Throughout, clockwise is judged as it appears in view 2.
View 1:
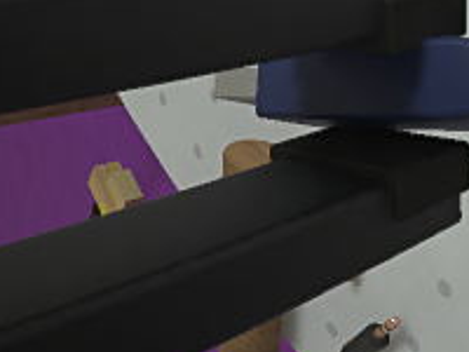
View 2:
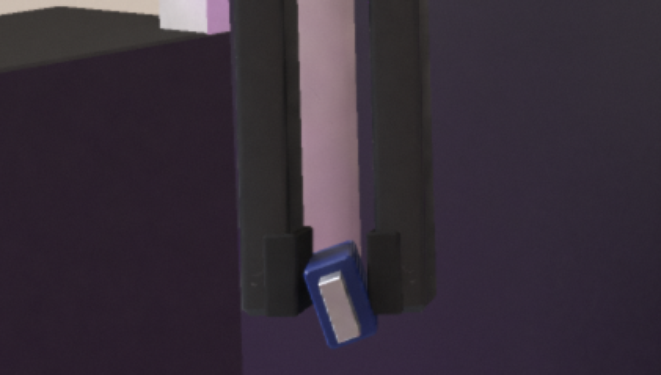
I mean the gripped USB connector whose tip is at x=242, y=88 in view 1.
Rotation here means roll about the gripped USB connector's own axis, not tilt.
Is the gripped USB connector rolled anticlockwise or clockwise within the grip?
Anticlockwise
